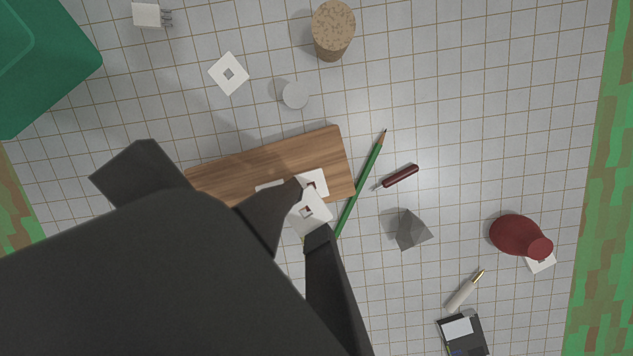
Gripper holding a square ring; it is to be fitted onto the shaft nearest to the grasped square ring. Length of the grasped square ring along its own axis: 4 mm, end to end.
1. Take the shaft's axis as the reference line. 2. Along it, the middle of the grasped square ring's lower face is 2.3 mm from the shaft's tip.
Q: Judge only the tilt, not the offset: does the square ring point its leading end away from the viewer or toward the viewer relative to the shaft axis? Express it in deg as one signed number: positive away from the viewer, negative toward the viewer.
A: 0
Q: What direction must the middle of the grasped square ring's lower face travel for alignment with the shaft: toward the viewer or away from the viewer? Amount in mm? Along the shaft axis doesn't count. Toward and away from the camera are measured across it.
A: Toward, 2.0 mm
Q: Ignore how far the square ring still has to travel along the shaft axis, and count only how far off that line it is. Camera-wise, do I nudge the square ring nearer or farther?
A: nearer
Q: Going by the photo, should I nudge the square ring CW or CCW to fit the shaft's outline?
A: Nudge it 17° CW.
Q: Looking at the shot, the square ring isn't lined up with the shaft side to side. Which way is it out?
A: Left
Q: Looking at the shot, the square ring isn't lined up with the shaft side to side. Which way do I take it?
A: Right
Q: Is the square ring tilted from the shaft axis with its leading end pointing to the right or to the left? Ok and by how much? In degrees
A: 0 degrees
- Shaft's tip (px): [310, 206]
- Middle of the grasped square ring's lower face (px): [306, 210]
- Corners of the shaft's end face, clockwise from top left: [304, 203], [313, 200], [315, 209], [306, 212]
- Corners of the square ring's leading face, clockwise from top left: [278, 204], [311, 183], [333, 215], [300, 235]
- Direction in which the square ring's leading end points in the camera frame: [0.00, -0.25, 0.97]
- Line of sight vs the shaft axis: 20 degrees
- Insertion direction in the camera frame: [0.00, -0.25, 0.97]
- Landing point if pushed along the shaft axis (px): [306, 208]
